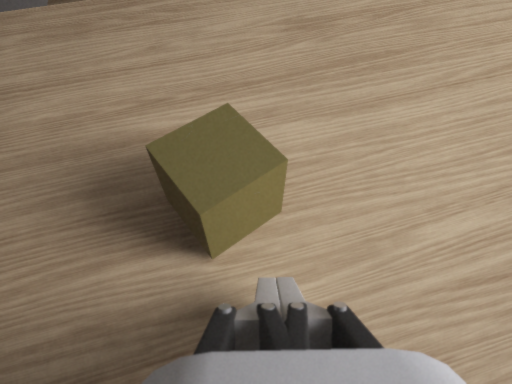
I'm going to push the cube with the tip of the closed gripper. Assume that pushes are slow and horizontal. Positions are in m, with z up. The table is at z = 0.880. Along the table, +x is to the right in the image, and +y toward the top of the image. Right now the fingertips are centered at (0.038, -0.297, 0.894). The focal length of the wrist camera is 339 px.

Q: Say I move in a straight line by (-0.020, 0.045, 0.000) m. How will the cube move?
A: It slides along with almost no turn.

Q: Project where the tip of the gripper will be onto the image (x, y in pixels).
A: (234, 214)

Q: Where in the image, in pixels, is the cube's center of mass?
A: (220, 181)

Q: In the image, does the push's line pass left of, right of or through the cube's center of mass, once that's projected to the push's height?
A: Through it
